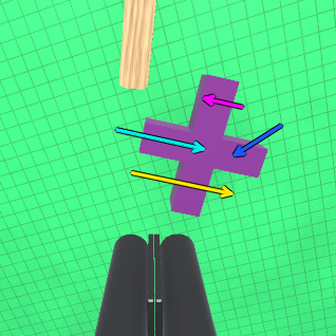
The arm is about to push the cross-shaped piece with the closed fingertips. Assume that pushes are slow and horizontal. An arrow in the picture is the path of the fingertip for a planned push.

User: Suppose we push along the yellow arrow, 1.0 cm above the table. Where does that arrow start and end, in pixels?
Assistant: From [132, 172] to [231, 193]

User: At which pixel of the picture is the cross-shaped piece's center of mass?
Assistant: [200, 146]

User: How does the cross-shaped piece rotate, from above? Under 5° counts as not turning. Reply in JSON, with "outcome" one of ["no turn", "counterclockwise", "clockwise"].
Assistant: {"outcome": "counterclockwise"}
